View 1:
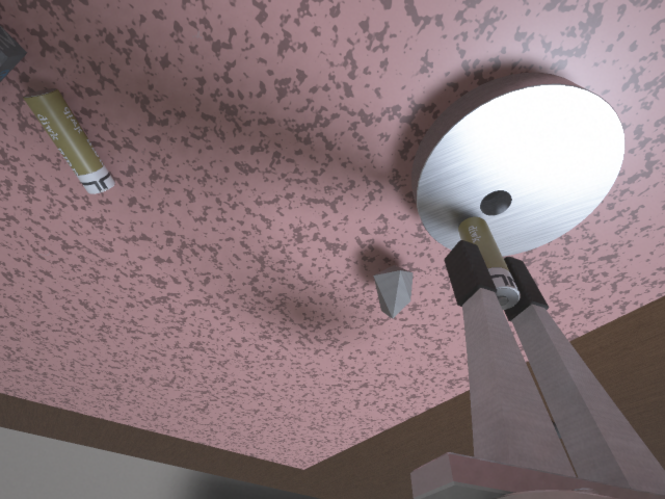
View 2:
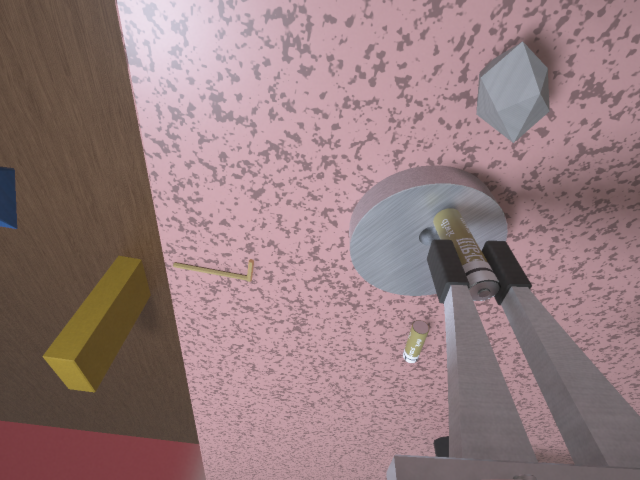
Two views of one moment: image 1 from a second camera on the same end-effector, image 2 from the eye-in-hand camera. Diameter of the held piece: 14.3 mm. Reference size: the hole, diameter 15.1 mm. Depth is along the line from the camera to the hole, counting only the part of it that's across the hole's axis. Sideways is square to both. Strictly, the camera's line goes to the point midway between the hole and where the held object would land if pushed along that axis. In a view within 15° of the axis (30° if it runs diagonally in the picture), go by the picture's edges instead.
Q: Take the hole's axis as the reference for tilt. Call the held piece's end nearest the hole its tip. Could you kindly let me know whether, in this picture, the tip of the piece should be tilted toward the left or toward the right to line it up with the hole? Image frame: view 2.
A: The tip should be tilted toward the right.
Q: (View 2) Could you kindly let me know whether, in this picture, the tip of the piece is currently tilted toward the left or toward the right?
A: The tip is tilted toward the left.
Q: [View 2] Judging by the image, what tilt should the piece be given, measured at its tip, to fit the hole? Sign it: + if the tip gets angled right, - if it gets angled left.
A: 3.0°
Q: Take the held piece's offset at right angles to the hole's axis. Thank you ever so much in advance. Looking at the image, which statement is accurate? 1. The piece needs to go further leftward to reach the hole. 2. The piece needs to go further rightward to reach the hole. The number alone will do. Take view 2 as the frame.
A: 1
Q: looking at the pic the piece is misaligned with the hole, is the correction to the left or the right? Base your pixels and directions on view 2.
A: to the left
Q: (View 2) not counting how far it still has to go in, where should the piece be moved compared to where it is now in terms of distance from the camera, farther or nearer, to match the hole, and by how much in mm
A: farther, 12.1 mm
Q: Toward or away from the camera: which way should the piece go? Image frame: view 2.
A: Away from the camera
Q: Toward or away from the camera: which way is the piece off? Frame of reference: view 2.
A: Toward the camera
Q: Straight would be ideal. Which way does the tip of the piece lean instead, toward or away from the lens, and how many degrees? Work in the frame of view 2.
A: Toward the lens, 1.8°
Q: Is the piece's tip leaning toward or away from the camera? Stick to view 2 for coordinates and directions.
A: It's leaning toward the camera.
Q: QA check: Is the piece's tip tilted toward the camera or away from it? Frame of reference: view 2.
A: The tip is tilted 1.8° toward the camera.
